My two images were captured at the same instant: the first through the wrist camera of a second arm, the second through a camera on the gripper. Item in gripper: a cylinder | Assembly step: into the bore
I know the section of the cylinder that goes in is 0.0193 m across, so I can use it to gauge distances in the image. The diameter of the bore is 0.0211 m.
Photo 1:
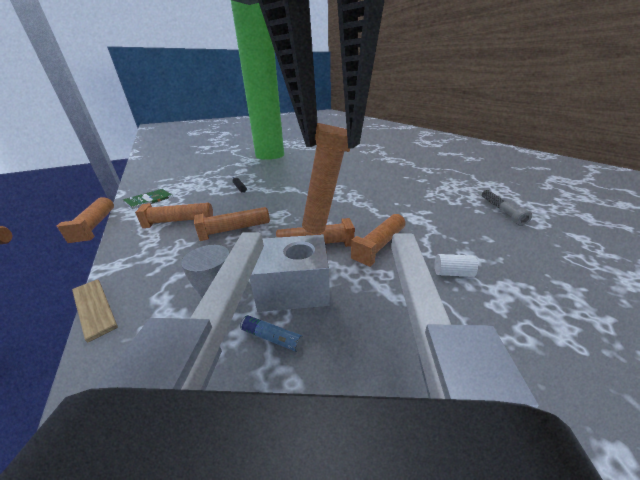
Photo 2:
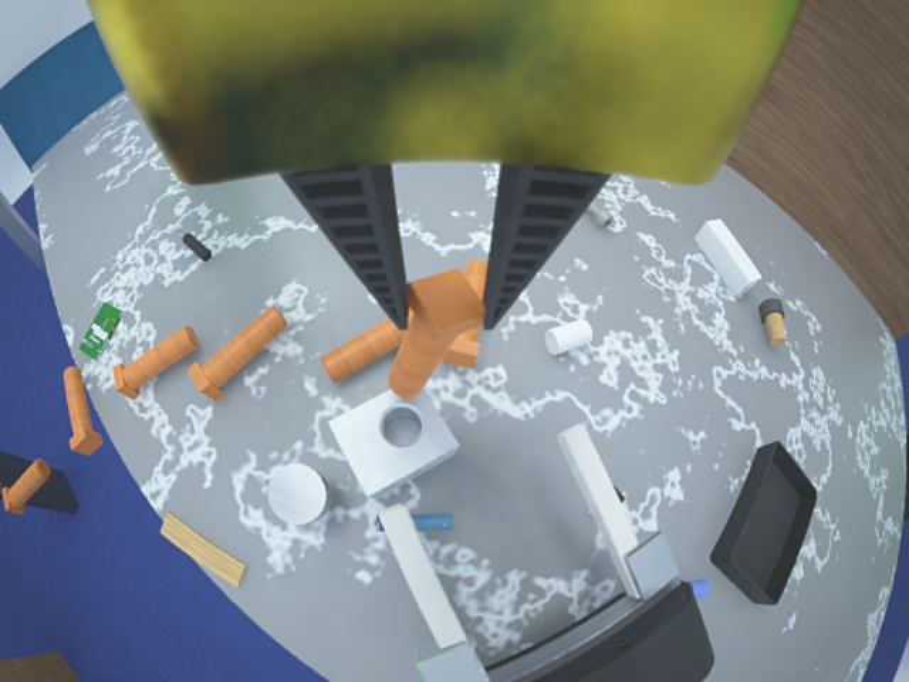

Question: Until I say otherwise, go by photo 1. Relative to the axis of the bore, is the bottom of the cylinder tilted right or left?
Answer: Left
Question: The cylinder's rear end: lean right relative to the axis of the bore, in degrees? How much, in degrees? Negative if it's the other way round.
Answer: 13
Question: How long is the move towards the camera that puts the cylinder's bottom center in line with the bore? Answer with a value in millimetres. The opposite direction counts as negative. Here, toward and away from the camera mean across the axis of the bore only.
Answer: 17.2
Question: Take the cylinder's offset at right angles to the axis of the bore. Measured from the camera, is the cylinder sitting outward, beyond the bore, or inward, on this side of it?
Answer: Outward
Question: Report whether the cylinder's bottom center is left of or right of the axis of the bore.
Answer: Right
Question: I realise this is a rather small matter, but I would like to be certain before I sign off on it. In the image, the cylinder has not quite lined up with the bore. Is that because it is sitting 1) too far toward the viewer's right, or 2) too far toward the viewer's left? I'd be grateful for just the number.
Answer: 1
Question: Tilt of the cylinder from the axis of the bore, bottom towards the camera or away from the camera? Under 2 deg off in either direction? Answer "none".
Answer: Away
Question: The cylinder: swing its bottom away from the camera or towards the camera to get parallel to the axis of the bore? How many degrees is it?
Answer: Towards, 4 deg
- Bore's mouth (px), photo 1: [299, 250]
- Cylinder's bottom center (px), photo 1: [313, 228]
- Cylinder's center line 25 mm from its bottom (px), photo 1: [319, 201]
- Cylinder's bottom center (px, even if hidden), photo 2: [405, 382]
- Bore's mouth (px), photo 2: [401, 424]
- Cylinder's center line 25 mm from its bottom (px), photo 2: [415, 362]
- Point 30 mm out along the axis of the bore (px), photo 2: [399, 410]
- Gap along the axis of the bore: 8.7 mm
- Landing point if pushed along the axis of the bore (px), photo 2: [406, 387]
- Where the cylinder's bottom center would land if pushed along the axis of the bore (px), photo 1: [313, 237]
